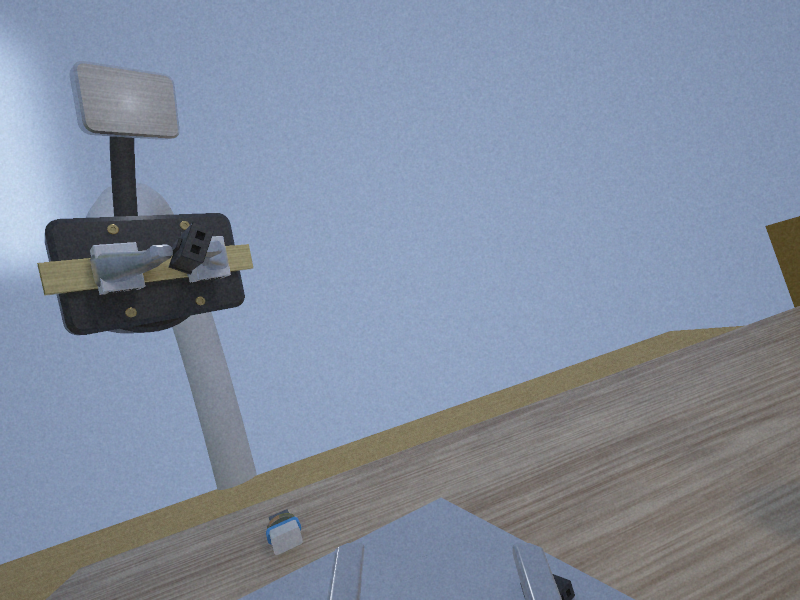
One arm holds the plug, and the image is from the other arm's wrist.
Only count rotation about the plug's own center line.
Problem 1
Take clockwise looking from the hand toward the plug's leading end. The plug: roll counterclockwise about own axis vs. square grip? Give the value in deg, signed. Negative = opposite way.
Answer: 28
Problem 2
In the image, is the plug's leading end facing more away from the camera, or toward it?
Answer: toward
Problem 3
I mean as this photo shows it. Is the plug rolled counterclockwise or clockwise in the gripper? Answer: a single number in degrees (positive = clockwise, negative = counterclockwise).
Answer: 28
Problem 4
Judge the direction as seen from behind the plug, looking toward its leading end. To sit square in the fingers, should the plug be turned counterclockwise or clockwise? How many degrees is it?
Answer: clockwise, 28 degrees
